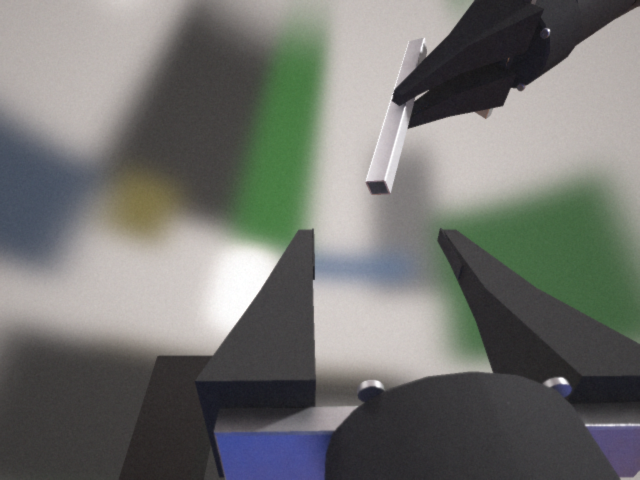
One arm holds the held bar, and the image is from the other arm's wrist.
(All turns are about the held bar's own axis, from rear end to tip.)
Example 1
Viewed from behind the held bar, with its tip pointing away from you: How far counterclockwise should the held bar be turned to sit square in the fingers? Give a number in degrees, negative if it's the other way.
21

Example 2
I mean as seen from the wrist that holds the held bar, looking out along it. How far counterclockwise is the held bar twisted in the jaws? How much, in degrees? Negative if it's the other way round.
-21
